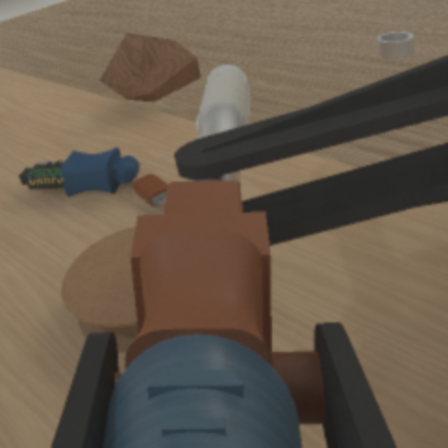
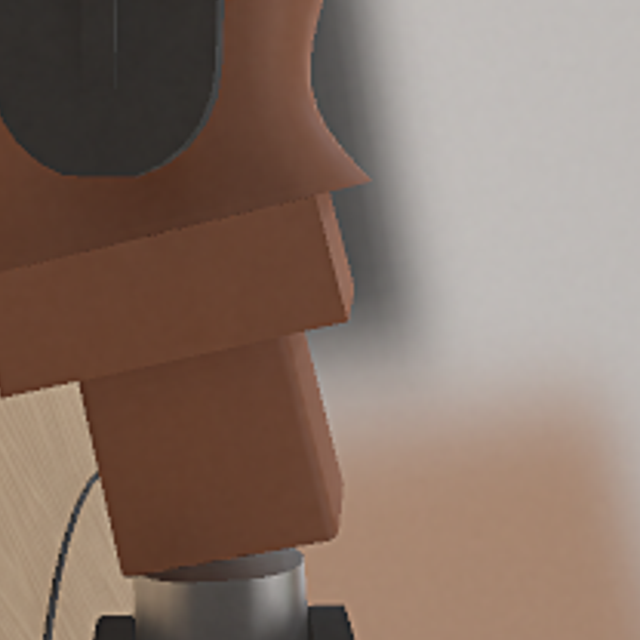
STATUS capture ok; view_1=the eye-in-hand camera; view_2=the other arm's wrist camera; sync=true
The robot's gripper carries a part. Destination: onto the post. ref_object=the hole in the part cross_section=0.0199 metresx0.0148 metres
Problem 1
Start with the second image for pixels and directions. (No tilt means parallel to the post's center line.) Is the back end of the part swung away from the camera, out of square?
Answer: No
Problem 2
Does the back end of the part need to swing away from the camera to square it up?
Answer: Yes
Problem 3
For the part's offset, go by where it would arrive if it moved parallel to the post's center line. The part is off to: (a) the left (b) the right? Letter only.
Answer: b
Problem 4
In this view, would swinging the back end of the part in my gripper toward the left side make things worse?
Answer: Yes
